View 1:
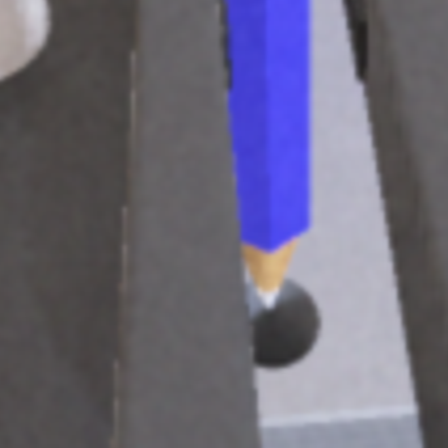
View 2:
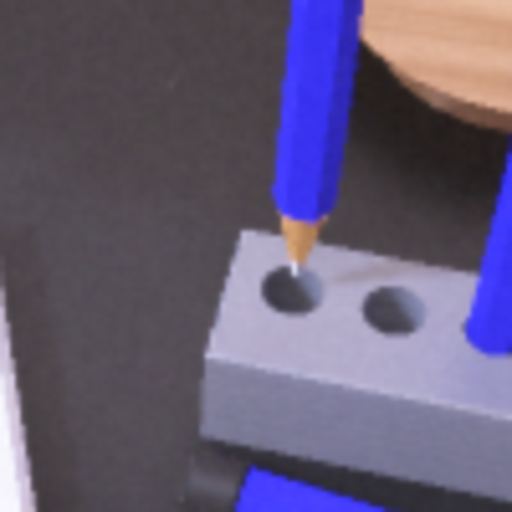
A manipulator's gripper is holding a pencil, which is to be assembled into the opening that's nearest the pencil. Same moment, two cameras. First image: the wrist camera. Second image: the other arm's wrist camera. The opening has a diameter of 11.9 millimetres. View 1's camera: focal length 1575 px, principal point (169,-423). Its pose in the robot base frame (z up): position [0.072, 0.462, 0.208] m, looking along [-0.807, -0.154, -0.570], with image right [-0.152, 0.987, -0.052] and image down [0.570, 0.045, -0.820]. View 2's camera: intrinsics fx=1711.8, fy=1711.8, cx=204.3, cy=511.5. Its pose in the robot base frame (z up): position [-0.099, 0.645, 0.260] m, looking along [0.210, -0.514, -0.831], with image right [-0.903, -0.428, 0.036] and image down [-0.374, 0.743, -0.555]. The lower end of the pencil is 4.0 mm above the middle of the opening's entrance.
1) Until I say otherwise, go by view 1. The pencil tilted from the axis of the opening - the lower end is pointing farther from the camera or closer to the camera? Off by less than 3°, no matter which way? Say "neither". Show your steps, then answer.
If it were straight, the pencil would be seen about 30° from end-on
It's seen about 30° from end-on
Its top leans 30 - 30 = 0°
Answer: neither
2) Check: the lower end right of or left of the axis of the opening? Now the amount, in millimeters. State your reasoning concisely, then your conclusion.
Lower end at (268,302), opening at (271,321)
Gap along the axis ≈ 4.0 mm
Pushed straight in, it lands at (268,320)
Its miss has a component of 2.9 px left
Scale that way ≈ 8.25 px/mm
Offset = 2.9 / 8.25 = 0.4 mm
Answer: left, 0.4 mm
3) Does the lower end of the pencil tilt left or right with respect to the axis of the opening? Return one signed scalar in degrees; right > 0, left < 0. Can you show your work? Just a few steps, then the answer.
Lower end at (268,302)
50 mm back along its center line: (261,28)
If it were straight, that would be at (260,28)
The difference has a component of 0.9 px right
At about 9.83 px/mm, that's 0.9 / 9.83 = 0.1 mm
Its top leans asin(0.1 / 50) = 0° that way
Answer: 0
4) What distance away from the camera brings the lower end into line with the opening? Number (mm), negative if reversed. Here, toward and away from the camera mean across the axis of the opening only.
-0.1
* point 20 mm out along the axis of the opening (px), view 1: (269,224)
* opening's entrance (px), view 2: (293,290)
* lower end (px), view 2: (295,274)
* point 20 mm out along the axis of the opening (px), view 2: (302,213)
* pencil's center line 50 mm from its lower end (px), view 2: (321,59)
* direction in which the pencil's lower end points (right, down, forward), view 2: [-0.04, 0.55, 0.83]
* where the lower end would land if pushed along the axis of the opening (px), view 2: (294,289)
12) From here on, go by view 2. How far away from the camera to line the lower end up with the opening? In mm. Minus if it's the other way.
-0.3
